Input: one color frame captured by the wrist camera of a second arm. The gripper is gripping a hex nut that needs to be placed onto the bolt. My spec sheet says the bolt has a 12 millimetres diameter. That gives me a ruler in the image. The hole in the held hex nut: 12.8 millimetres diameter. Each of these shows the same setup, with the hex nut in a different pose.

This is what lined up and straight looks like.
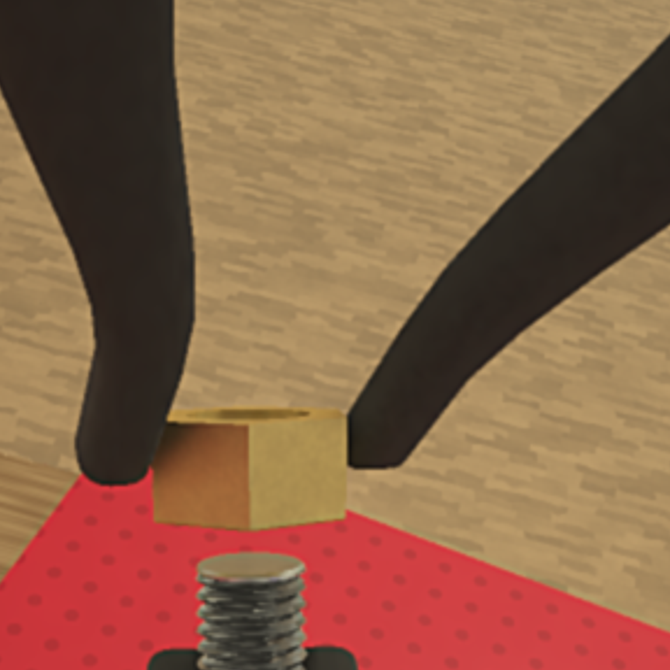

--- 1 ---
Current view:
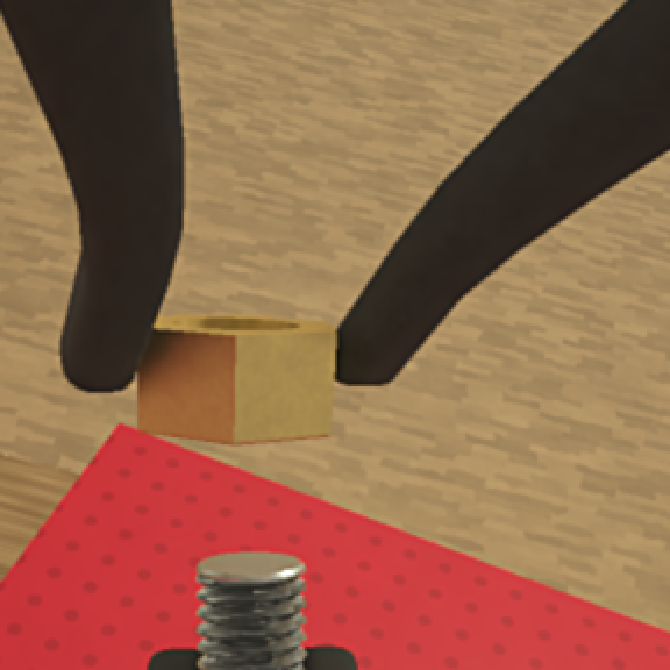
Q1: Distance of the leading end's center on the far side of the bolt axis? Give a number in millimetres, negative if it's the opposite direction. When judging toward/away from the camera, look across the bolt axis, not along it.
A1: +2
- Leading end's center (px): (235,424)
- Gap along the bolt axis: 14 mm

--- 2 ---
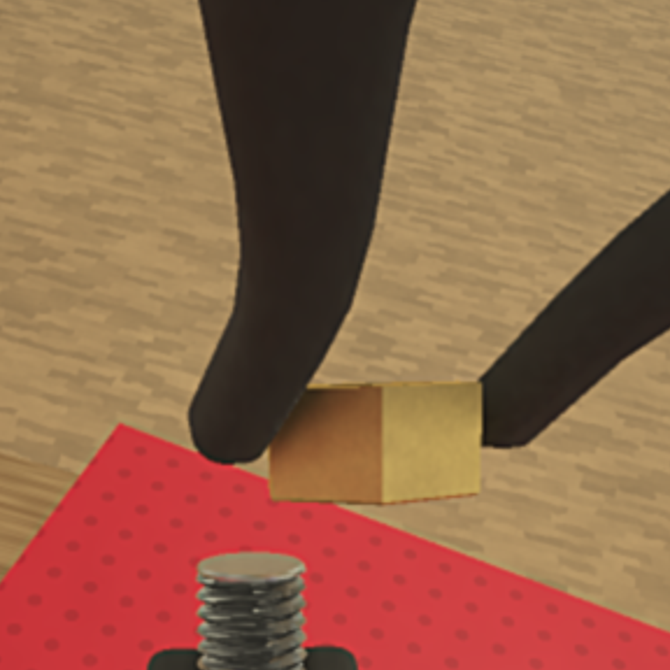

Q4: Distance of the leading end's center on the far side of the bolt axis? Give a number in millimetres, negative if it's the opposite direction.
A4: -8
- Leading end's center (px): (368,491)
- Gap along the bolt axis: 9 mm

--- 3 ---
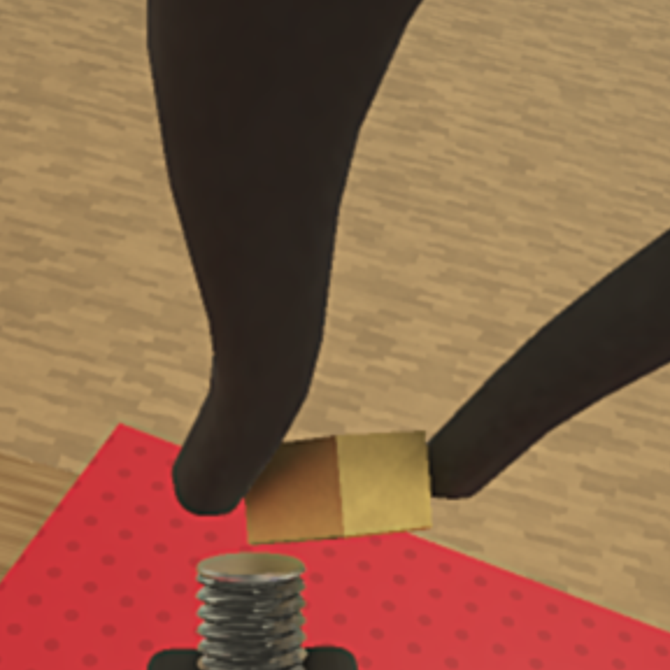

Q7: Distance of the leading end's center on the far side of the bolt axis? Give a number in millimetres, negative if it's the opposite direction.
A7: +4
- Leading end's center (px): (336,536)
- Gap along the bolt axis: 2 mm

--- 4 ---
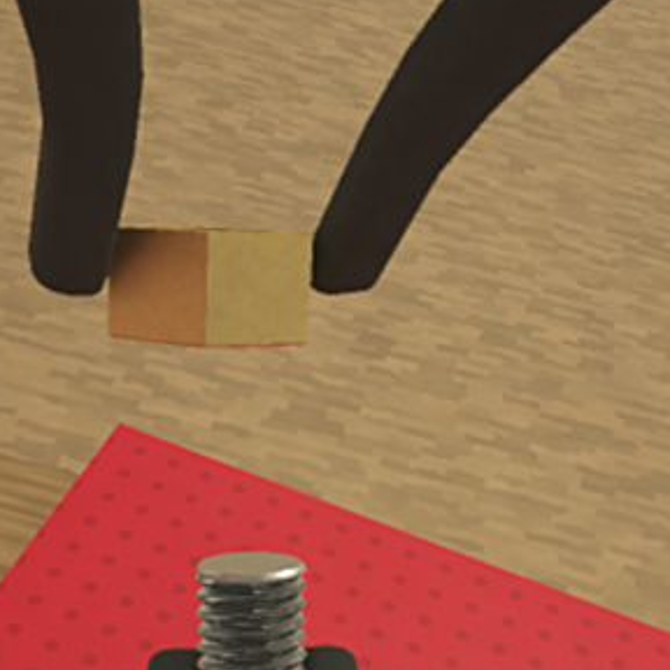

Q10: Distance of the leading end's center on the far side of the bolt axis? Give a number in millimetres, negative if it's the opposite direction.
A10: +2
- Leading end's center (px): (209,335)
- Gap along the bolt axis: 23 mm

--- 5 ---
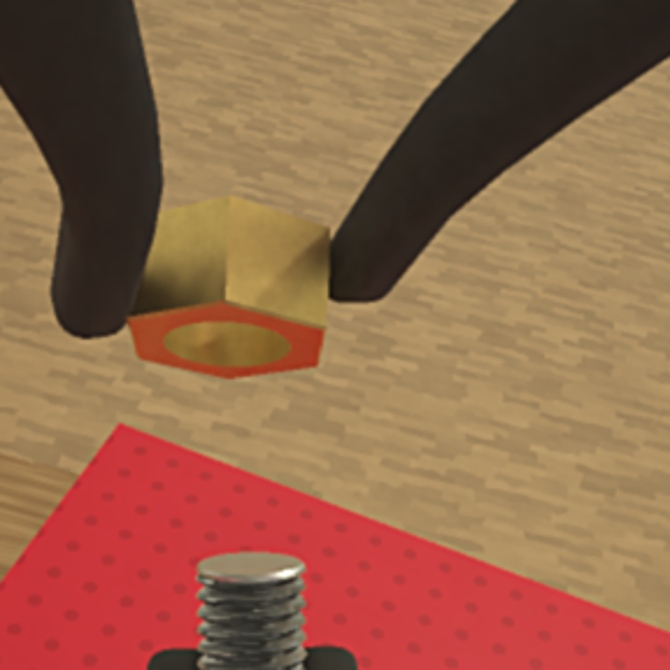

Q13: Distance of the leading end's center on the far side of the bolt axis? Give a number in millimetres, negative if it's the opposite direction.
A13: 0
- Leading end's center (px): (227,345)
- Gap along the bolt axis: 22 mm

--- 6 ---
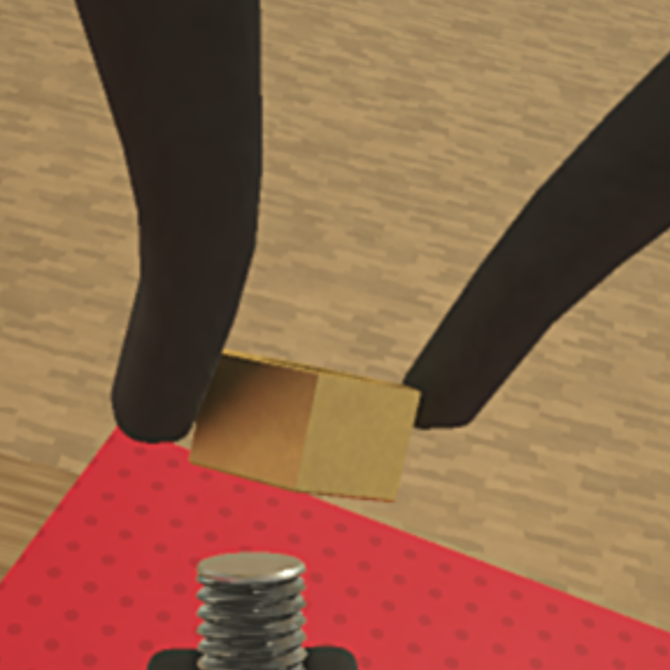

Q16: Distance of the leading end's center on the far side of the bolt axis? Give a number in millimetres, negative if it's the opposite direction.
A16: -9
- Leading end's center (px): (289,475)
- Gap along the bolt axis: 11 mm

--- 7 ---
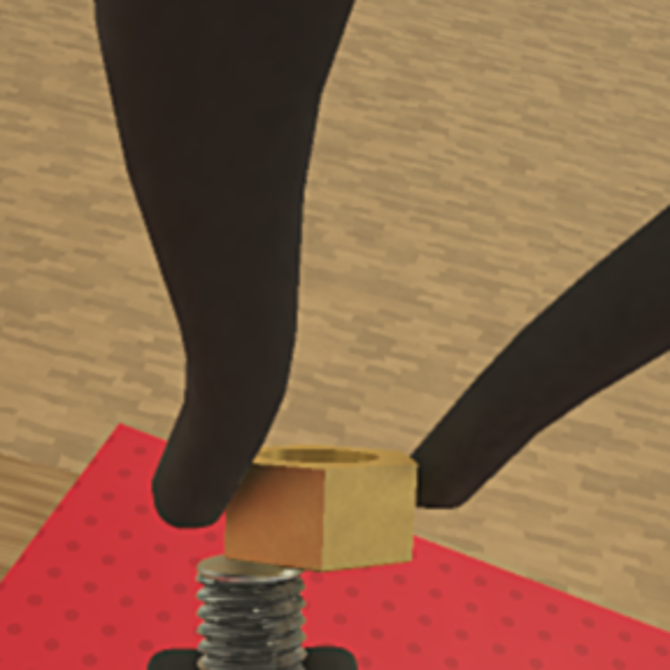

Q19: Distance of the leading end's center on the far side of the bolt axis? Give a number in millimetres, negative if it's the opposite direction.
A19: +2
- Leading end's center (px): (315,550)
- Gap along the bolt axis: 1 mm
